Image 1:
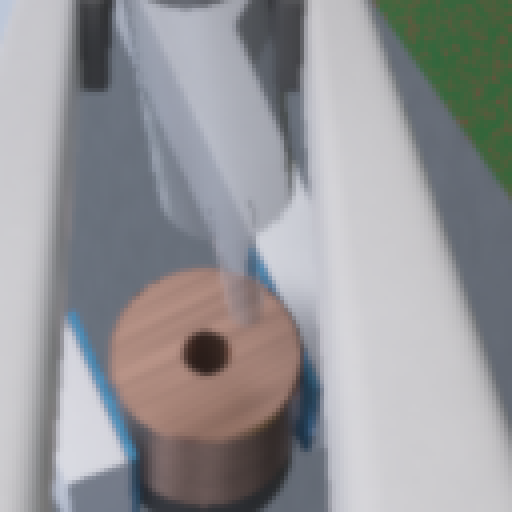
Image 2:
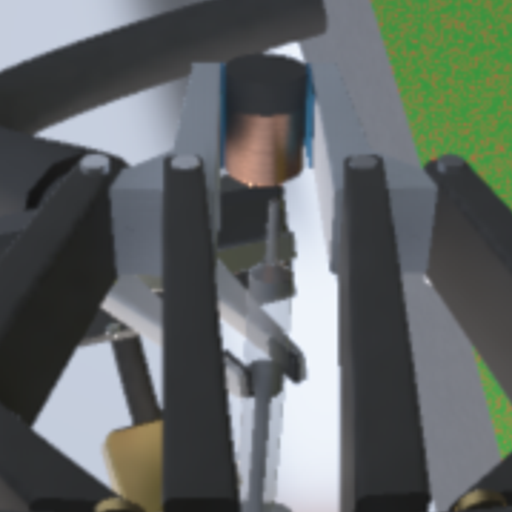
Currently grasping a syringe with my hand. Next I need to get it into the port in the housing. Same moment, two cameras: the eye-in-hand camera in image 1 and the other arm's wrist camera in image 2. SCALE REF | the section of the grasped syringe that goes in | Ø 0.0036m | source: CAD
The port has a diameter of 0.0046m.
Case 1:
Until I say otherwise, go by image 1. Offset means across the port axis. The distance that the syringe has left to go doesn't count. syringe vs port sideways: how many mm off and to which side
3.4 mm, right

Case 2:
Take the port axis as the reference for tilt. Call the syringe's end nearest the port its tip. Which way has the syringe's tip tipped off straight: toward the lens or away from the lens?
Toward the lens, by 7°.

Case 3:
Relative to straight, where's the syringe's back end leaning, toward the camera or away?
It's leaning away from the camera.
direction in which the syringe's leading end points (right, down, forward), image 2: [0.05, -0.97, -0.22]

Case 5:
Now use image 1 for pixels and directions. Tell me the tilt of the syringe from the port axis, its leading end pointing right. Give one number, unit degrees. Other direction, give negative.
6

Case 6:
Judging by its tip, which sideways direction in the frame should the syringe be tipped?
Left
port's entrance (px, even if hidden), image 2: (264, 167)
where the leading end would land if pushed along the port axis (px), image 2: (277, 163)
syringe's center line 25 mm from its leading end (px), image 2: (270, 297)
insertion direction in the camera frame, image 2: [0.00, -0.93, -0.37]
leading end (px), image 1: (245, 311)
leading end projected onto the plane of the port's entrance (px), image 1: (243, 357)
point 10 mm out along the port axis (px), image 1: (207, 306)
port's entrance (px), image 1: (206, 353)
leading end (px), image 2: (276, 201)

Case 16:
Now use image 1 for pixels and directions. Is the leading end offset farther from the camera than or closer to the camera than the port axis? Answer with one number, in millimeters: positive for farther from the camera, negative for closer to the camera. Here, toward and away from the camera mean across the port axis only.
-0.3
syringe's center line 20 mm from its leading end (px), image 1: (225, 175)

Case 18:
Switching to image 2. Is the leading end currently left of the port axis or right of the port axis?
right
